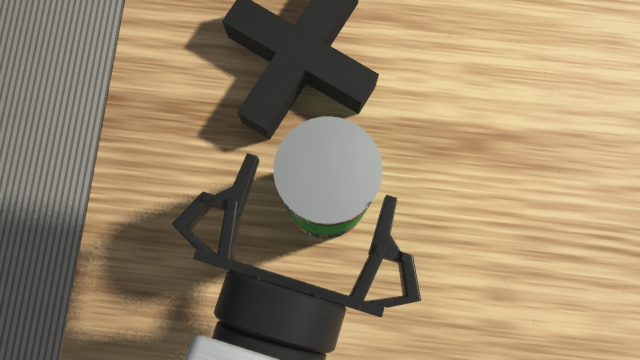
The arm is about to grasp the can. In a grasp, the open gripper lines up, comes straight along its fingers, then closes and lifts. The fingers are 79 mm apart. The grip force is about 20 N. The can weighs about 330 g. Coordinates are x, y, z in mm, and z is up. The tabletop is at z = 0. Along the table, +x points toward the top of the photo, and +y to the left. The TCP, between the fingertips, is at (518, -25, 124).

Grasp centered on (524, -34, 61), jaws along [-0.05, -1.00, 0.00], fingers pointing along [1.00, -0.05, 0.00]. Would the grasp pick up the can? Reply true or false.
true
